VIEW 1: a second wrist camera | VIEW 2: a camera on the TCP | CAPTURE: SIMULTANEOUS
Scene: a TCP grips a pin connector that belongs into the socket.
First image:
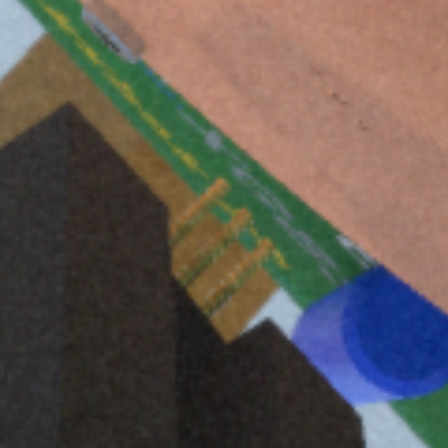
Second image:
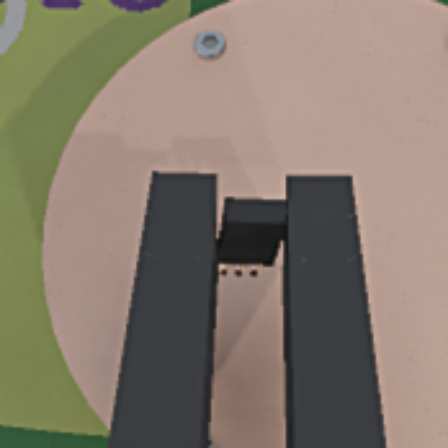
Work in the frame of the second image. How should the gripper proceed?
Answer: Tilt the pin connector's back end 4° to the left, pivoting on its tip. Shift the pin connector 0.6 mm to the left and 2.0 mm further from the camera. Then push it straight in.
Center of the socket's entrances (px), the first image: (339,98)
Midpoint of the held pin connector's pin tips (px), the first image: (248,213)
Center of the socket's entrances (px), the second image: (238,272)
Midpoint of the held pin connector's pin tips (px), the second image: (242,266)
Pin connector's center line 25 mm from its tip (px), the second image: (256,212)
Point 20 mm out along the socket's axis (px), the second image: (238,232)
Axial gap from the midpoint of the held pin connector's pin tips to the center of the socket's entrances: 9.3 mm
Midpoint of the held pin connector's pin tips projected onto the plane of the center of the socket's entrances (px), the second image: (242,283)
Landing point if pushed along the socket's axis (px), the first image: (347,98)
